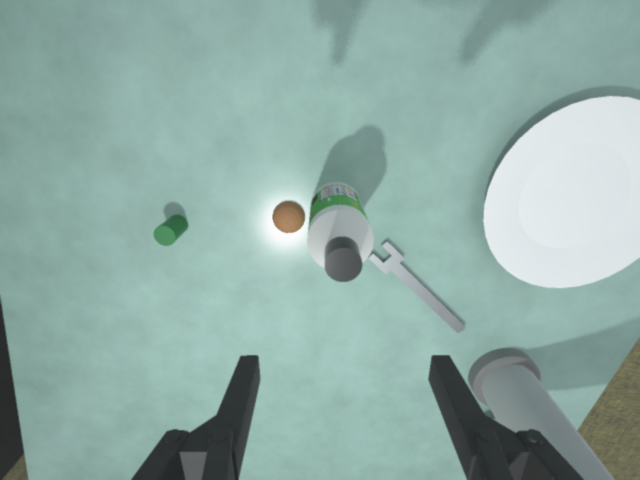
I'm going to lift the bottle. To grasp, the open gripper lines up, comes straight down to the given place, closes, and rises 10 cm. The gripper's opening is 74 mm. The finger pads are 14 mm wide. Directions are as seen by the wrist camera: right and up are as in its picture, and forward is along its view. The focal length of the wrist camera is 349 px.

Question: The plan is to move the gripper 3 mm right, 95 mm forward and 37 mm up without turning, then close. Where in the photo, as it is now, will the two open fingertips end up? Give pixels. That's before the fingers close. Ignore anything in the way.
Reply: (287, 266) and (391, 266)

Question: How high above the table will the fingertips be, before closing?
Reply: 161 mm

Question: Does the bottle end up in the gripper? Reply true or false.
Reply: false

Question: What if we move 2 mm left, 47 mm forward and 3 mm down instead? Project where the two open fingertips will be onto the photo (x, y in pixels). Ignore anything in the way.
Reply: (270, 343) and (400, 343)

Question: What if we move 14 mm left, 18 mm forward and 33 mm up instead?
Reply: (238, 287) and (390, 287)

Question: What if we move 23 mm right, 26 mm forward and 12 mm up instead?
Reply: (314, 325) and (459, 325)

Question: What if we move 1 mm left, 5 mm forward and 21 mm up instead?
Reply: (260, 318) and (425, 318)

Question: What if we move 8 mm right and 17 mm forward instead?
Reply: (281, 355) and (434, 354)

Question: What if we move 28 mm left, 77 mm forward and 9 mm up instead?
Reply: (237, 310) and (349, 310)

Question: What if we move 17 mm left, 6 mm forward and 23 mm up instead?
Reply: (225, 313) and (388, 312)

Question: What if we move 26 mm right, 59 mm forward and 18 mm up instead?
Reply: (320, 301) and (443, 301)
